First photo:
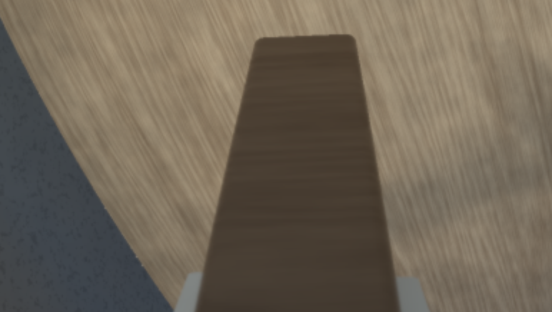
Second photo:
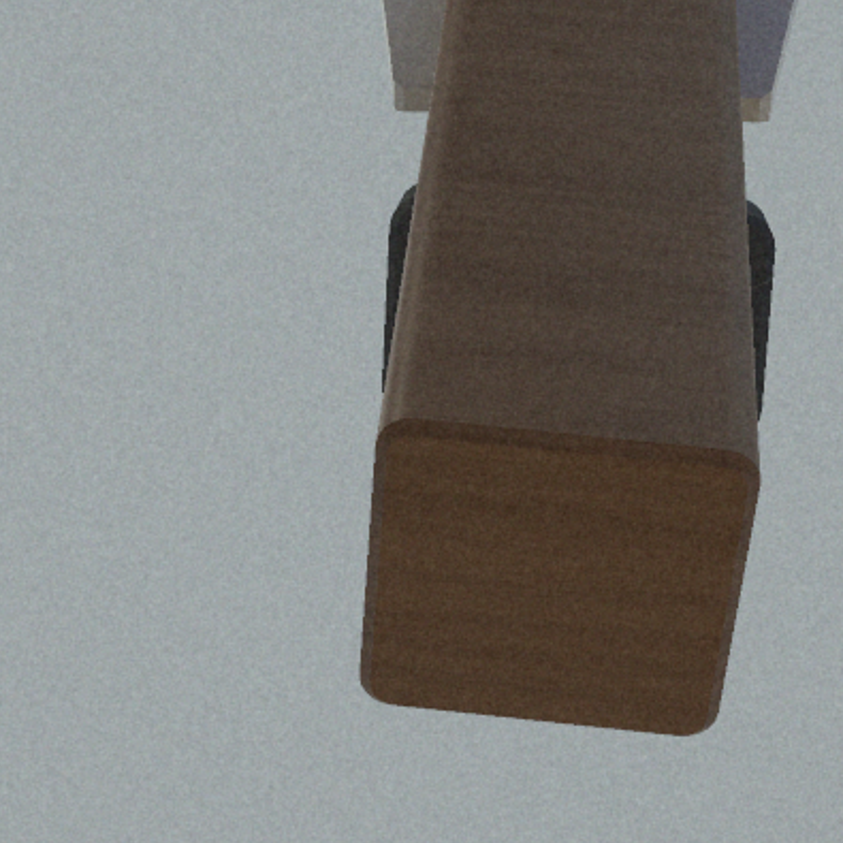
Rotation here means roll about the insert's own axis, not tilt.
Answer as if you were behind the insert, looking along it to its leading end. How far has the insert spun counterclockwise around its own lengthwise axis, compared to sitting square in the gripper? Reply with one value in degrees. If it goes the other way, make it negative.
4
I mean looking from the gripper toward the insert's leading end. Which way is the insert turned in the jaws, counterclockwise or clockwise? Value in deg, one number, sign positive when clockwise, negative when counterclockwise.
-4
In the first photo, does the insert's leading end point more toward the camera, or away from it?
Away
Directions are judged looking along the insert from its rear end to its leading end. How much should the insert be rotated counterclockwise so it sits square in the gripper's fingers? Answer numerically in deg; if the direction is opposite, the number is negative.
-4
